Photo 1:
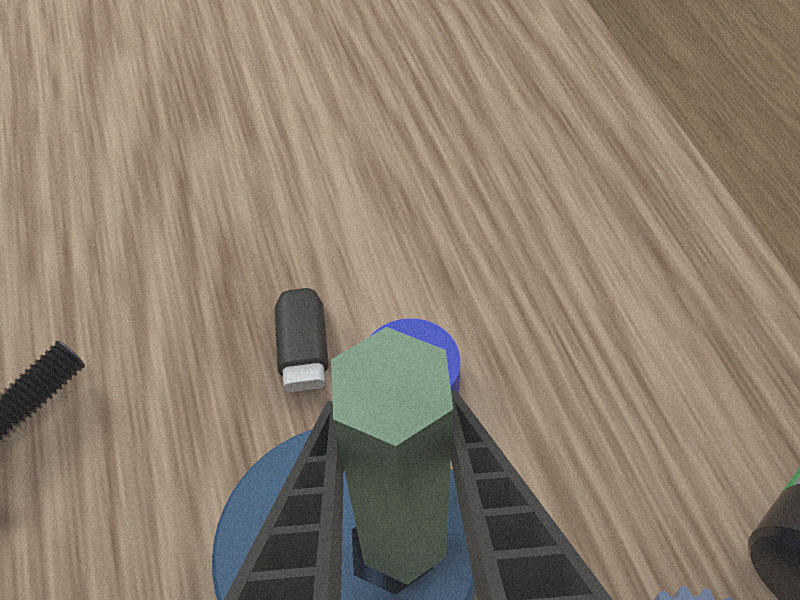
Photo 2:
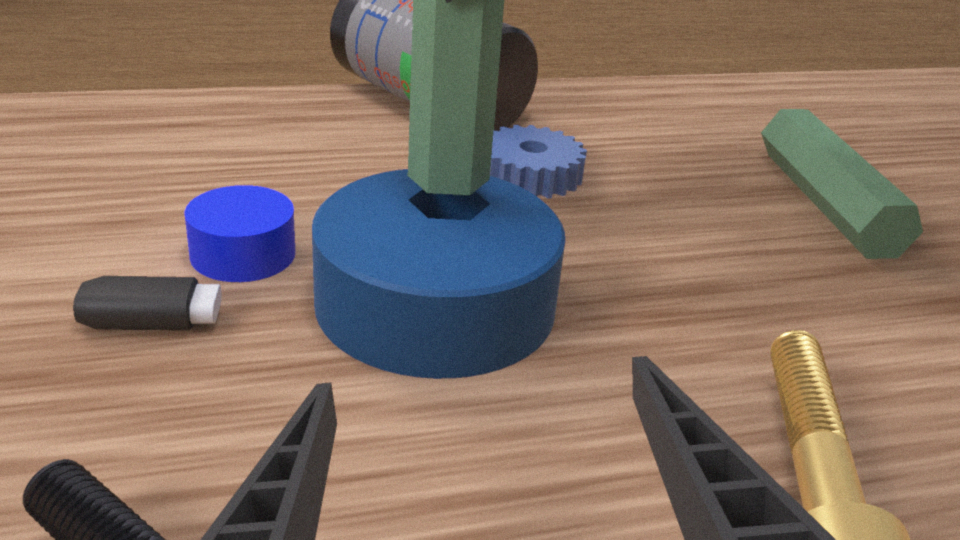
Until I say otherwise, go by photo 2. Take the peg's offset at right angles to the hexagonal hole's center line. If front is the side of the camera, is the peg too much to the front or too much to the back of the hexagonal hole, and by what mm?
Too much to the back, 3.9 mm.

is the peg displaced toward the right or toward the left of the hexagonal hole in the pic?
toward the left

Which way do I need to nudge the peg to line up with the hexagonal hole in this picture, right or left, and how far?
Right, 0.7 mm
